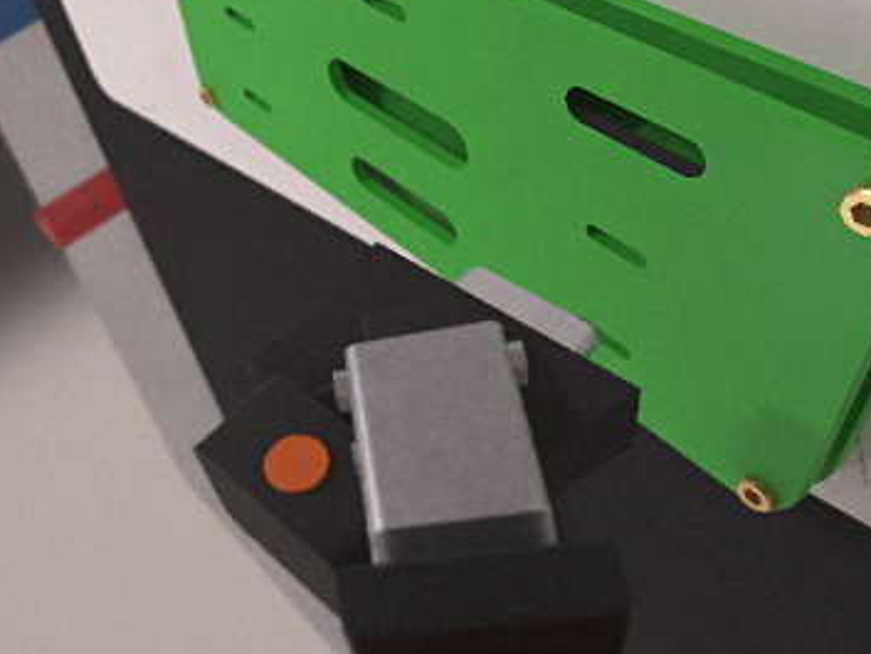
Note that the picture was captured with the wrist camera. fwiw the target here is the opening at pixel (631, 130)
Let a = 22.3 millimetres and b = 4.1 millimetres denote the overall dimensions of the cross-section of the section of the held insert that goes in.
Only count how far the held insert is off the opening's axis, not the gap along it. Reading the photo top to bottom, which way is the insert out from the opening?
Toward the bottom

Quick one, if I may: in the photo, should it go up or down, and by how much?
Up, 12 mm

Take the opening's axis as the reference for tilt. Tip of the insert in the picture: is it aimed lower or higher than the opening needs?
higher

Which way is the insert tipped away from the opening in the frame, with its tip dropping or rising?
rising
